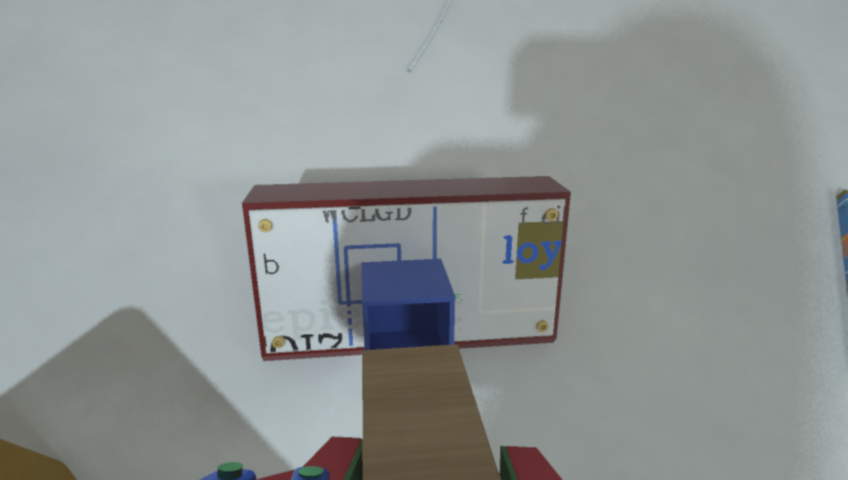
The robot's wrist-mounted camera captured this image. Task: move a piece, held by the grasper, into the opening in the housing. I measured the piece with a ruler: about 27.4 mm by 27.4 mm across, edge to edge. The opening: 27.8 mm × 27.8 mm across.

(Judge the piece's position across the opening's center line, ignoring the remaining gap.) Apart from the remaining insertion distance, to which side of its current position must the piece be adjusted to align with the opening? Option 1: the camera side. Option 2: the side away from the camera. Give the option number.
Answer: 2
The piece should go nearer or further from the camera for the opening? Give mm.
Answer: Further, 2 mm.
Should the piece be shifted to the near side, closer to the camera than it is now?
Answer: No
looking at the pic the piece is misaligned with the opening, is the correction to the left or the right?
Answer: to the right
